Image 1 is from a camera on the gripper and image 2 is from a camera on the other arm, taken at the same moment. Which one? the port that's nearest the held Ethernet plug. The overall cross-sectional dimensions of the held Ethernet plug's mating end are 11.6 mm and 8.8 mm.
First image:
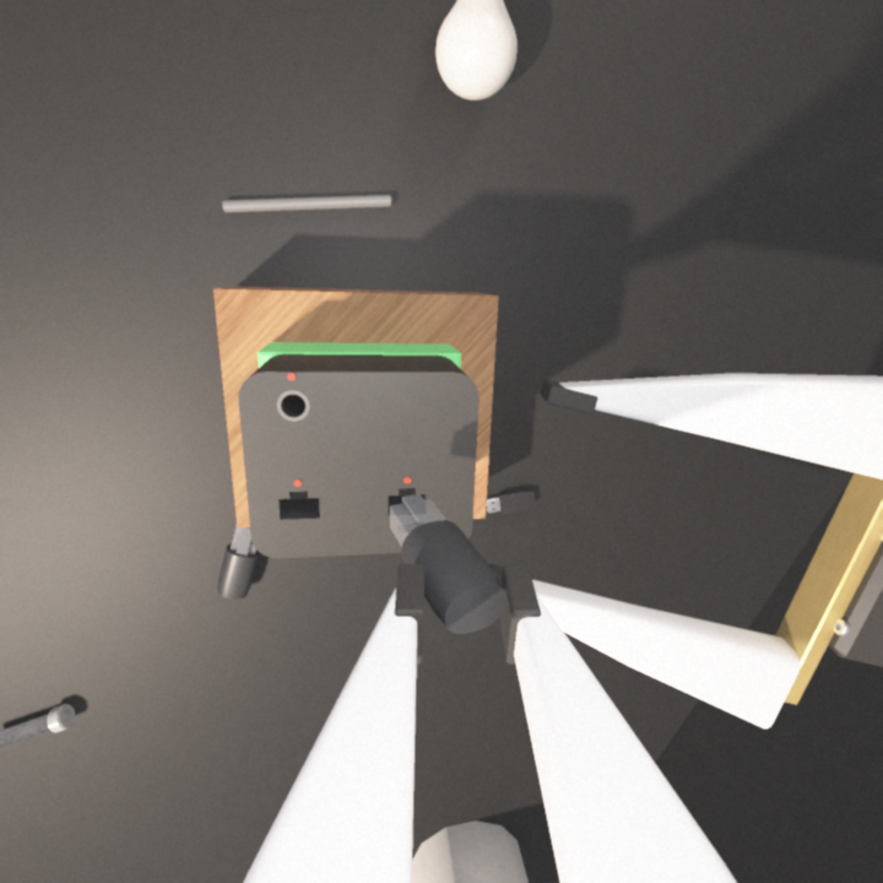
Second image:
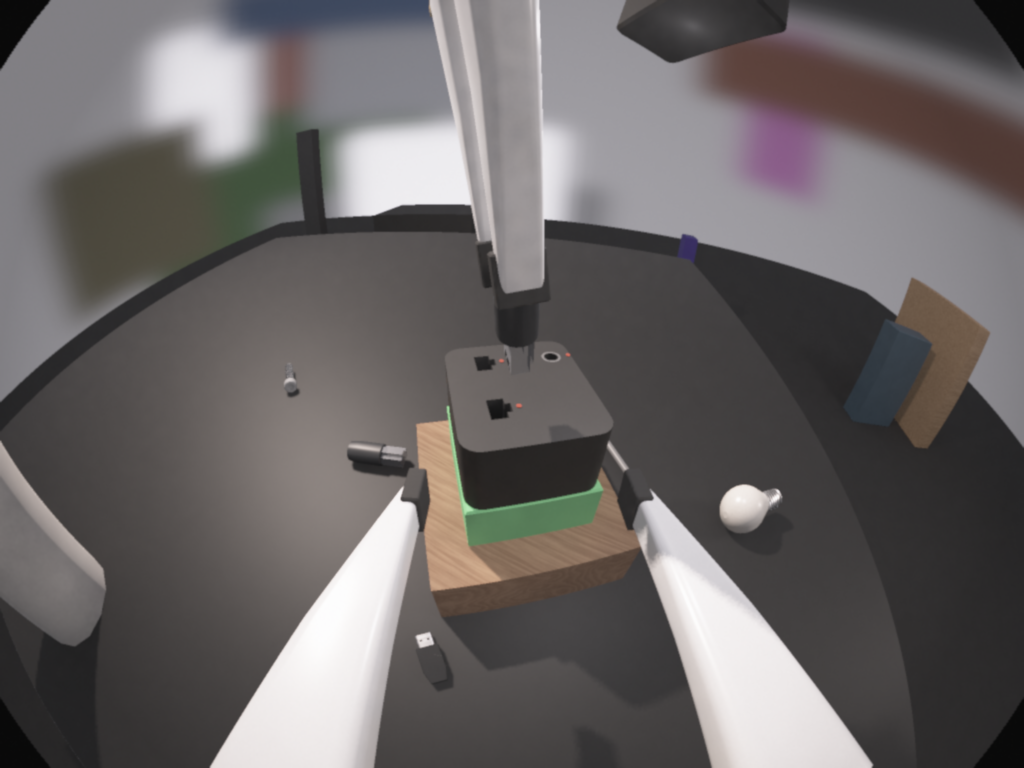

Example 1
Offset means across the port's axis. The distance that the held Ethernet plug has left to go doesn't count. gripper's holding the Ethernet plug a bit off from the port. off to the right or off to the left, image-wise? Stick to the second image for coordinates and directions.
to the right
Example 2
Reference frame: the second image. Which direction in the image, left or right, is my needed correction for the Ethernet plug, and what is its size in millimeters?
Left, 7 mm
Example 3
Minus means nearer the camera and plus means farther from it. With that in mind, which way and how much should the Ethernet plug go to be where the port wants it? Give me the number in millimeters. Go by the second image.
-2 mm
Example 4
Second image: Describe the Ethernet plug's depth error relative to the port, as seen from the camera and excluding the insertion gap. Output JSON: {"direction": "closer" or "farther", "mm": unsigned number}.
{"direction": "farther", "mm": 2}
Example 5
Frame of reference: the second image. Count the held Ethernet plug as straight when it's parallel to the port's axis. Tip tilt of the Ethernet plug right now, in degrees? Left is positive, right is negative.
-3°
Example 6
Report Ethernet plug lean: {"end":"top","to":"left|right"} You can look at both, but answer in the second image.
{"end":"top","to":"left"}
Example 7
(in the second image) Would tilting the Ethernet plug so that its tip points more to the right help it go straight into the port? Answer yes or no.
no
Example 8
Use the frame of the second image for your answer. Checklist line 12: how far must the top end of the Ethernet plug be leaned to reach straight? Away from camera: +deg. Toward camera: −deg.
17°
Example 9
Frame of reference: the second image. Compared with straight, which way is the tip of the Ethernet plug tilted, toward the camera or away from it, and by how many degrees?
Away from the camera, 17°
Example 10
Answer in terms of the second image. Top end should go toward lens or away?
away
